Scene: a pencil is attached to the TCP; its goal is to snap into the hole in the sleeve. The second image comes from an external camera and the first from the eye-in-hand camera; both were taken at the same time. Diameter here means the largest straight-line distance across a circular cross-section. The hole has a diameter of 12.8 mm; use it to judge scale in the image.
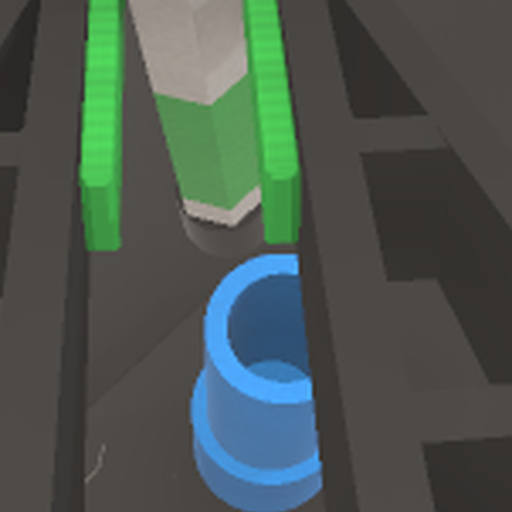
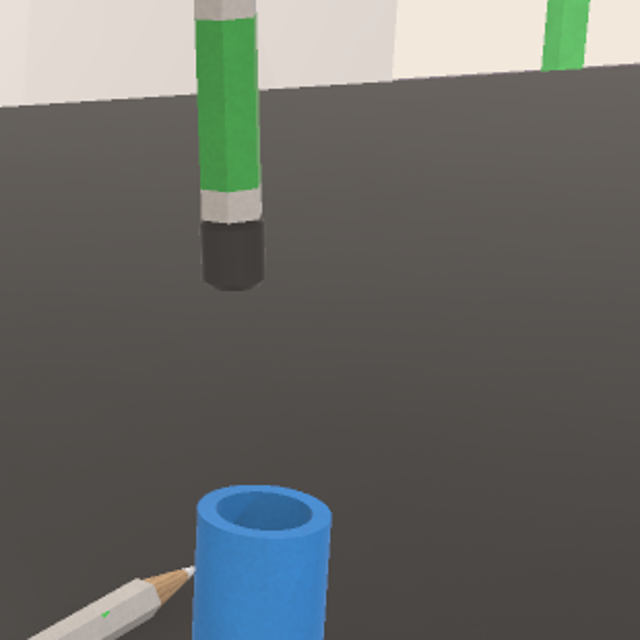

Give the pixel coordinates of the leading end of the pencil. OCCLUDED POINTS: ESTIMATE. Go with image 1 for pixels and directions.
[229, 217]
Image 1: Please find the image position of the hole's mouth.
[284, 327]
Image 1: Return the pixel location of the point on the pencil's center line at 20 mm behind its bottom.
[212, 135]
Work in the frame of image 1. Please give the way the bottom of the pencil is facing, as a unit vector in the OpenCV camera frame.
[0.08, 0.52, 0.85]
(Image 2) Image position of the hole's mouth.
[264, 510]
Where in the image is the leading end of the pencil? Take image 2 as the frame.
[234, 284]
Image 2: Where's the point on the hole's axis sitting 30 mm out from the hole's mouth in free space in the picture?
[275, 295]
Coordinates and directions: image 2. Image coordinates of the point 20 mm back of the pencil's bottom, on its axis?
[229, 134]
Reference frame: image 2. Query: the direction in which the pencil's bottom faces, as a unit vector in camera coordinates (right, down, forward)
[0.07, 0.96, 0.26]
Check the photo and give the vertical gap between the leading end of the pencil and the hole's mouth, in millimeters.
30.0
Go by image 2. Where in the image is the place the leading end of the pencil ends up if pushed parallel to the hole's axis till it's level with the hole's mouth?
[224, 496]
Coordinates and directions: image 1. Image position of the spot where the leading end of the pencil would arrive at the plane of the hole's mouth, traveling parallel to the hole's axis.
[226, 309]
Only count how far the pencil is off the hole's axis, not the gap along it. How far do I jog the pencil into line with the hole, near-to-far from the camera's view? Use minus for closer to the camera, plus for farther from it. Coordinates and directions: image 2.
-4.0 mm
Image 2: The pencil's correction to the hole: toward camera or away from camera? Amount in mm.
Toward camera, 4.0 mm.
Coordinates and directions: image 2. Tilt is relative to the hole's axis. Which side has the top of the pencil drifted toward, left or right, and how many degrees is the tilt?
Left, 4°
